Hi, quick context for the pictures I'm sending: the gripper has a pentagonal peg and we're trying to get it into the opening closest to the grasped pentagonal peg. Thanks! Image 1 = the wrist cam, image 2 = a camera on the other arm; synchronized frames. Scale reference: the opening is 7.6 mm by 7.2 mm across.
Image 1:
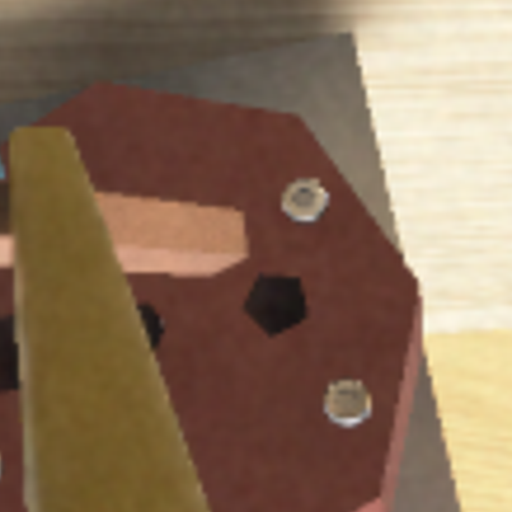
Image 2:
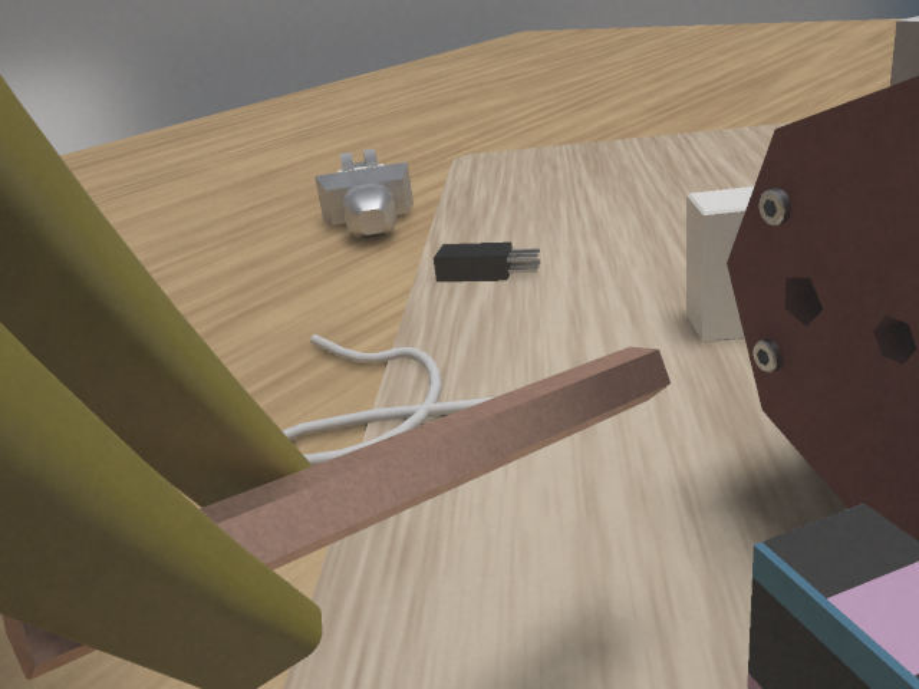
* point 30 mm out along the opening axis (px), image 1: (253, 233)
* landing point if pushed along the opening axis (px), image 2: (821, 313)
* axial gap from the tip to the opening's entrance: 28.5 mm
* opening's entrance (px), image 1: (276, 303)
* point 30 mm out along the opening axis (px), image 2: (620, 358)
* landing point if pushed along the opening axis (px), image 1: (242, 303)
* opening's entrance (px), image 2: (801, 300)
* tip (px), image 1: (216, 237)

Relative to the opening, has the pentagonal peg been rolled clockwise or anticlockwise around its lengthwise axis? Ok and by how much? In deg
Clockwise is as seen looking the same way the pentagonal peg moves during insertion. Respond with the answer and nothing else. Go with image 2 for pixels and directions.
6 degrees clockwise

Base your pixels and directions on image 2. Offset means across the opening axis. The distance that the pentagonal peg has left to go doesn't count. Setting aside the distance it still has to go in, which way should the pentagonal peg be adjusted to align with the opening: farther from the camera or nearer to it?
Farther

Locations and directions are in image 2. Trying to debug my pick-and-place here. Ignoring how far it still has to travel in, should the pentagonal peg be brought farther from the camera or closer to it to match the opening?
Farther
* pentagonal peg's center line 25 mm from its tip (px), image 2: (508, 428)

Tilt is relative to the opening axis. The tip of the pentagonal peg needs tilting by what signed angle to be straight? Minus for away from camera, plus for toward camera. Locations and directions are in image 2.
+21°
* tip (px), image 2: (647, 371)
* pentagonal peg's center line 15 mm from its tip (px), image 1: (155, 232)

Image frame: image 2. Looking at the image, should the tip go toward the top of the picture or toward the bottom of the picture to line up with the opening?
up

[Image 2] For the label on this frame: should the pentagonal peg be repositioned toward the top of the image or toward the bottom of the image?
Top

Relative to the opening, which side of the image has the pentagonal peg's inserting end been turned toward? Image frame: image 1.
Right

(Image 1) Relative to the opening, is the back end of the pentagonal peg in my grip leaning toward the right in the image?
No
